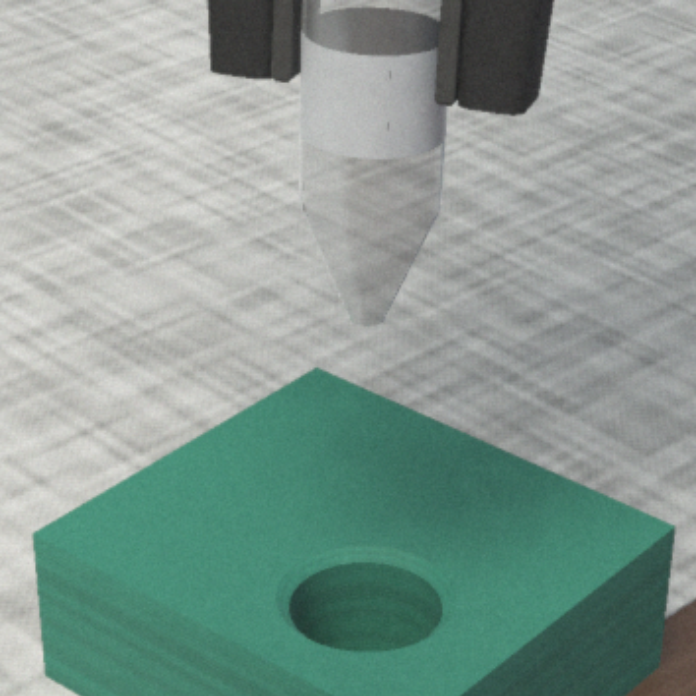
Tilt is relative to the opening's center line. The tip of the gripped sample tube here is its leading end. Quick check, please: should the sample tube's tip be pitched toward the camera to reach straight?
No

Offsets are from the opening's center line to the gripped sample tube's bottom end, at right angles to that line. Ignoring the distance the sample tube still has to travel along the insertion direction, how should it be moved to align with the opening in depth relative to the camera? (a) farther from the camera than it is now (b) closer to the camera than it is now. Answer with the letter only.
a
